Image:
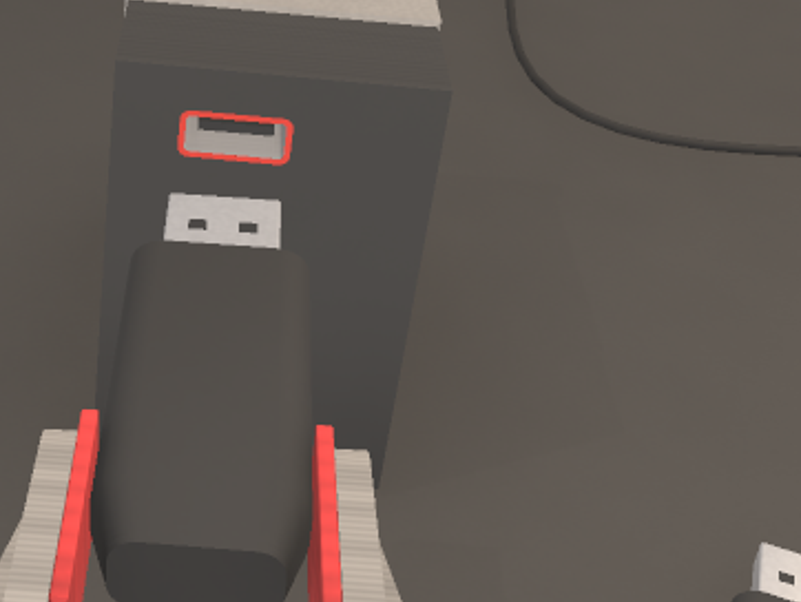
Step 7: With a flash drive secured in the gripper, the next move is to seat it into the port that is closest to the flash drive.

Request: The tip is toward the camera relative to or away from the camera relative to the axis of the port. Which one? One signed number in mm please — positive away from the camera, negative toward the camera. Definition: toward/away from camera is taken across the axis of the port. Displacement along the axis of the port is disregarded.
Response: -5
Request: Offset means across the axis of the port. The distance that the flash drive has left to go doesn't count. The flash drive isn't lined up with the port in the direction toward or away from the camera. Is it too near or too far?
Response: Too near
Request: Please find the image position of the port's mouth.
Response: (235,137)
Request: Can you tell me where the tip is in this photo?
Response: (224,213)
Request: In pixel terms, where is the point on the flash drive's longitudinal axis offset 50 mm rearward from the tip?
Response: (196,572)
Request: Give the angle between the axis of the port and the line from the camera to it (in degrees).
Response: 30 deg
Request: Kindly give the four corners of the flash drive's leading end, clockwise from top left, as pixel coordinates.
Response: (169,191), (281,199), (278,233), (168,226)
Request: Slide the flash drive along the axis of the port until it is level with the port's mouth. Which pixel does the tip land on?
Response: (230,103)
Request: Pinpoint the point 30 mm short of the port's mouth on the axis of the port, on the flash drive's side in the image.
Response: (228,276)
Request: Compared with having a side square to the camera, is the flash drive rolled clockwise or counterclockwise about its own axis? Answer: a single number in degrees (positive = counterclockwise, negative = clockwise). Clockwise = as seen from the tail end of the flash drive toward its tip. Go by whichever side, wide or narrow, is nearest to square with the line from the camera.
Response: 1
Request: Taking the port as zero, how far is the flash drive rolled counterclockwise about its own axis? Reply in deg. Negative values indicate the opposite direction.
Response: 2
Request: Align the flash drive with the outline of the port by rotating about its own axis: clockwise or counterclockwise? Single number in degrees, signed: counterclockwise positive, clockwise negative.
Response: -2
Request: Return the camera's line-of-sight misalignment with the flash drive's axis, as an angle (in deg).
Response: 34 deg
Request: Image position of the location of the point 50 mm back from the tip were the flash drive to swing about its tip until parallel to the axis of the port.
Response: (205,559)
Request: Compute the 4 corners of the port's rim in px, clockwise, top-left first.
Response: (186,115), (287,124), (283,159), (183,150)
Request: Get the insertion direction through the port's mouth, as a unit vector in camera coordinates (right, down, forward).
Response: [0.06, -0.47, 0.88]
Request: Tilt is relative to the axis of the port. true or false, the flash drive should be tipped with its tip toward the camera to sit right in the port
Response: false
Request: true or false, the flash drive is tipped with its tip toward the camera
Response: true
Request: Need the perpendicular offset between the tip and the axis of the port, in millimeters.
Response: 5 mm
